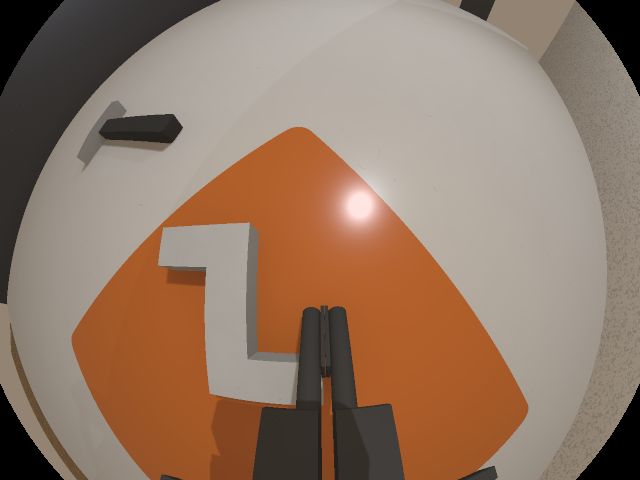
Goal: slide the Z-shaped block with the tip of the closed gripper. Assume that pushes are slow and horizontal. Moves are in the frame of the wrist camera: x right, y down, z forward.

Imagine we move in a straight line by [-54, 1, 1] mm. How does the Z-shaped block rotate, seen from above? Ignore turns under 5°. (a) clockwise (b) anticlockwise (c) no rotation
c
